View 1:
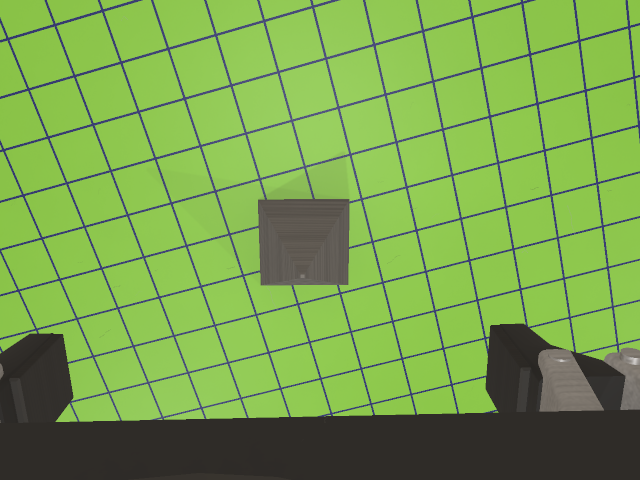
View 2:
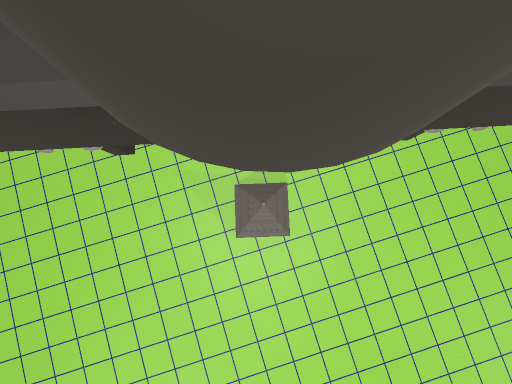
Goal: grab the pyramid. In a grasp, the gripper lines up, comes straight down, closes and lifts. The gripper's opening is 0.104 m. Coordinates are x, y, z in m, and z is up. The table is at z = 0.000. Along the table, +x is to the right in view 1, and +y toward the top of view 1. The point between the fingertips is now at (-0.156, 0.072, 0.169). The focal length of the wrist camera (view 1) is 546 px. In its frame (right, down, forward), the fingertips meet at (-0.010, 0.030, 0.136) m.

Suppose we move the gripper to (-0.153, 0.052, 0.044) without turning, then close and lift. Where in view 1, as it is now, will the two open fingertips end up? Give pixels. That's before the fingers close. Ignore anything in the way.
(192, 271) and (409, 267)

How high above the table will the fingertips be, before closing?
0.044 m

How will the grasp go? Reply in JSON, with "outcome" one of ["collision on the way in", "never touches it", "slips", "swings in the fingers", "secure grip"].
{"outcome": "secure grip"}
